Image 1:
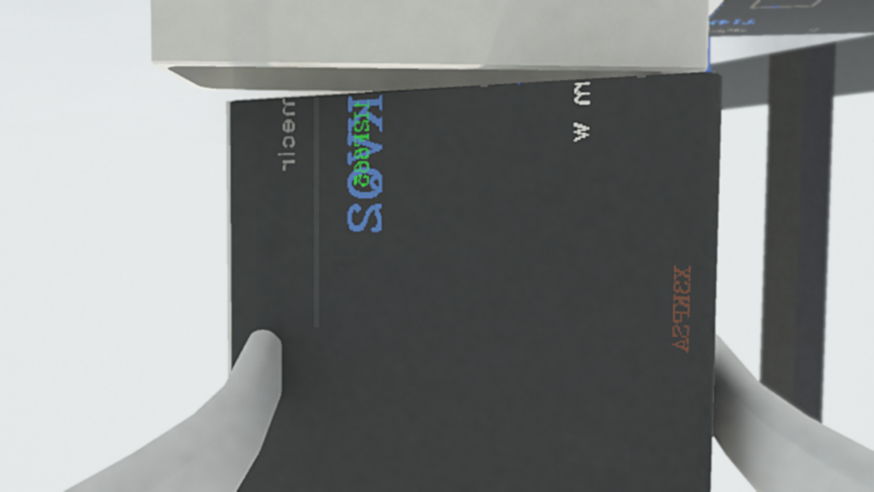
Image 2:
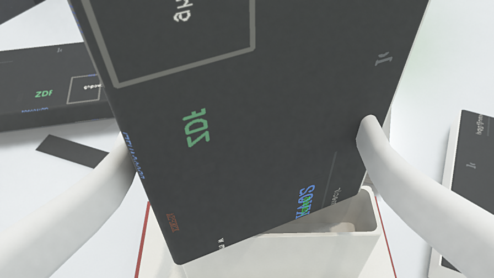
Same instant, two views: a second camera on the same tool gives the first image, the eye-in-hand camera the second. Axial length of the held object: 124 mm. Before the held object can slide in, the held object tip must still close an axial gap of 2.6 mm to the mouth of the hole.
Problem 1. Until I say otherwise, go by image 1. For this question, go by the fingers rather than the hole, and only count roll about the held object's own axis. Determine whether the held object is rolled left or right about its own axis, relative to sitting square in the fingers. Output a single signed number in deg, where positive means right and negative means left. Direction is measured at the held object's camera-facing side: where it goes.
-22.1

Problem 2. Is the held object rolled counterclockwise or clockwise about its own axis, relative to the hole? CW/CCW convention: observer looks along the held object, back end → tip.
counterclockwise

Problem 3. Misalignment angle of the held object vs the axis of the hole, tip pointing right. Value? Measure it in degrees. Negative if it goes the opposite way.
0.0

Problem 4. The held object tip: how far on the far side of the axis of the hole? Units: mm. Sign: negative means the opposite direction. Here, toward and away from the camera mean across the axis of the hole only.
-0.1
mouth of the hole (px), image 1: [430, 81]
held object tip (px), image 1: [459, 97]
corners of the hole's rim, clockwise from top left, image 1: [160, 65], [698, 71], [654, 94], [203, 89]
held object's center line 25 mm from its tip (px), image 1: [458, 248]
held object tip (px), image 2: [263, 208]
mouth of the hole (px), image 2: [275, 210]
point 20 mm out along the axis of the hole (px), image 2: [277, 184]
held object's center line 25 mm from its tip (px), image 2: [264, 173]
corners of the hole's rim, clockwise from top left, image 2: [179, 192], [368, 188], [379, 231], [174, 235]
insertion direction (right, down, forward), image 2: [0.02, 0.64, 0.77]
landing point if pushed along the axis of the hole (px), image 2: [263, 211]
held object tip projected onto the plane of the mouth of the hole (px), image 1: [460, 81]

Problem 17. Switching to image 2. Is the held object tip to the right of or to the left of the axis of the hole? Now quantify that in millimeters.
4.8 mm left

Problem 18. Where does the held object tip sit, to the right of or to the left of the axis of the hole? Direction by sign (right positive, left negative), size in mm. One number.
-4.8
